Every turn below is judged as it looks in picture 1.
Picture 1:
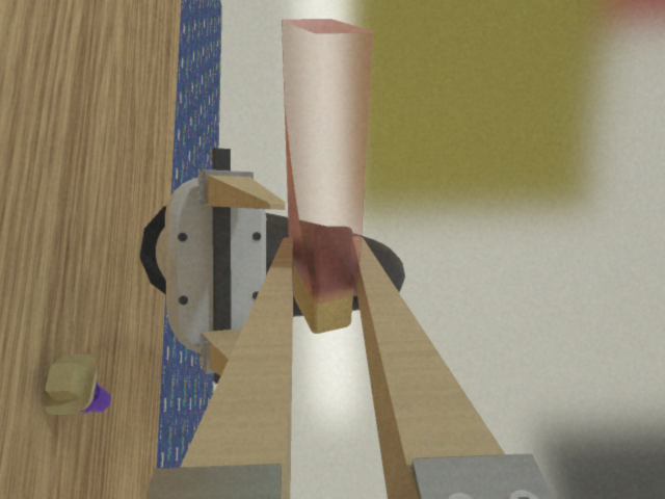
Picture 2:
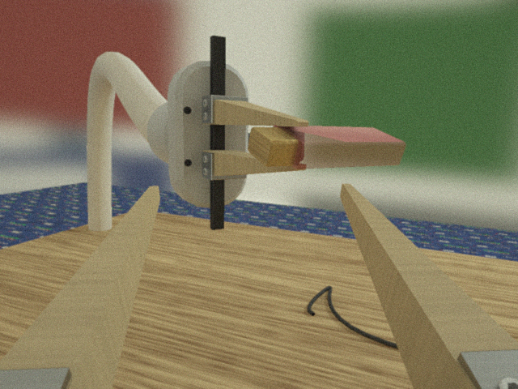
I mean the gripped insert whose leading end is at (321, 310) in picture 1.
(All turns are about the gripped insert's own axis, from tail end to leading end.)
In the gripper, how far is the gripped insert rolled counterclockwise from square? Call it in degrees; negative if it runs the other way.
17
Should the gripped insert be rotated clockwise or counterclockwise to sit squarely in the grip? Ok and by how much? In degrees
17° clockwise
